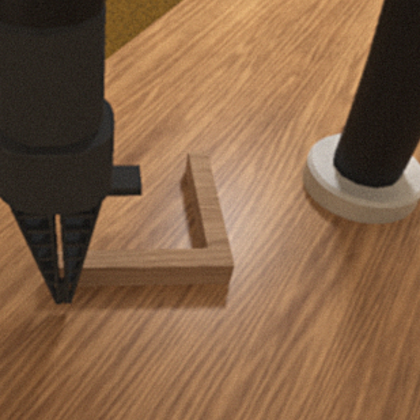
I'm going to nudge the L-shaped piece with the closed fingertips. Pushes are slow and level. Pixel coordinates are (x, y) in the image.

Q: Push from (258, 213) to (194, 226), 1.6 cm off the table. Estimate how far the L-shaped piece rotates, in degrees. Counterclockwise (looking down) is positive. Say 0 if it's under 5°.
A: 0
